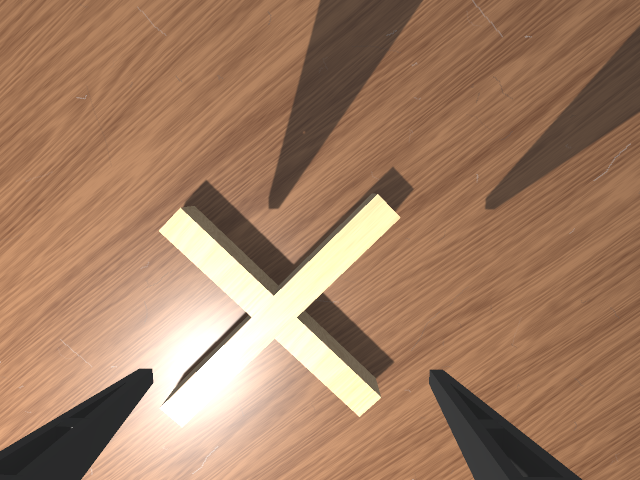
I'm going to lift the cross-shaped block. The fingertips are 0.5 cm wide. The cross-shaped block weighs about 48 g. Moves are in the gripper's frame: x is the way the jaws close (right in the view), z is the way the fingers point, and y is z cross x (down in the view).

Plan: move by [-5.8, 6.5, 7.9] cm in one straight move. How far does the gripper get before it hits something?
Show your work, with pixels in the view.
Path of the gripper's tip: [290, 376] to [207, 401]
Height above the table: 7.4 cm to -0.6 cm
After 11.0 cm, a finger hits the table at [289, 396].
Answer: About 11.0 cm

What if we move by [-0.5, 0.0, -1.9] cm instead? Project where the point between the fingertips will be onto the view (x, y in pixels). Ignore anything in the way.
[266, 414]

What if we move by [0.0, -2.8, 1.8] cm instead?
[294, 281]

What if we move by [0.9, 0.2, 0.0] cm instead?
[318, 381]

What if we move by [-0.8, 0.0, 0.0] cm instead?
[266, 374]

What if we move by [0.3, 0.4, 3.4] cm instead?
[305, 340]

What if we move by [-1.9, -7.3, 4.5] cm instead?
[255, 163]

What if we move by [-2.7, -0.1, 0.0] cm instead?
[209, 372]

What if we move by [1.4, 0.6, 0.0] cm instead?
[332, 392]
